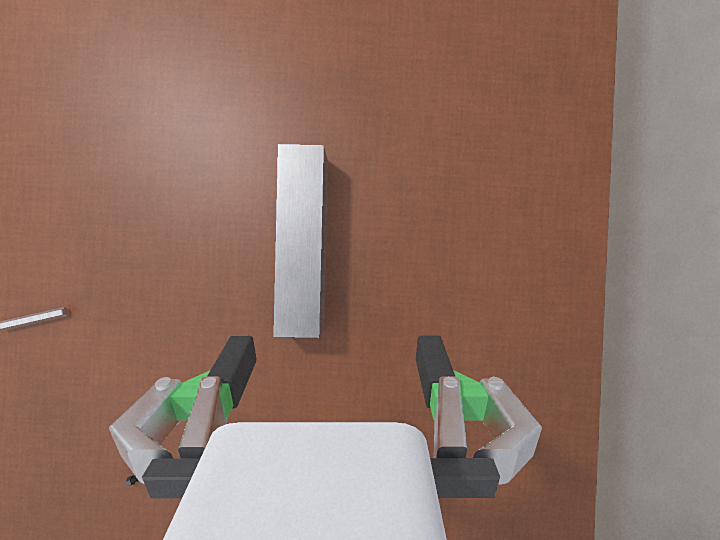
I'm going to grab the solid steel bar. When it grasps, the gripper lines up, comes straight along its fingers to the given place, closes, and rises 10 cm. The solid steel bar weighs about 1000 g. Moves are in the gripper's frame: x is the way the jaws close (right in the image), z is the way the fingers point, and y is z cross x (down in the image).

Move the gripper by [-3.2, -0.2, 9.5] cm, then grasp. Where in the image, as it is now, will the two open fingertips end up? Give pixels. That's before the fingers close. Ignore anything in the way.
[247, 255] and [347, 255]

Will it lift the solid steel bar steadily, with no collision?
No.

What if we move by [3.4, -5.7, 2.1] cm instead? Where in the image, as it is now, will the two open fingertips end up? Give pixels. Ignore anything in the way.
[336, 201] and [503, 201]

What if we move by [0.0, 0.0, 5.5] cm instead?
[282, 287] and [401, 287]

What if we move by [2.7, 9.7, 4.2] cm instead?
[334, 429] and [437, 429]

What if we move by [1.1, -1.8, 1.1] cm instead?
[284, 297] and [441, 297]
